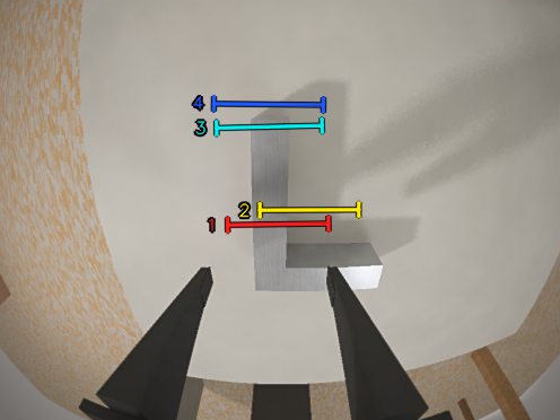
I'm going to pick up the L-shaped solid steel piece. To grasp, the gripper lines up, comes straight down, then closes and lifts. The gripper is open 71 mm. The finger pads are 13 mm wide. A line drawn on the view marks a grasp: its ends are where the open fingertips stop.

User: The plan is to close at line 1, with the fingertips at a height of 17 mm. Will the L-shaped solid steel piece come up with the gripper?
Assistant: Yes
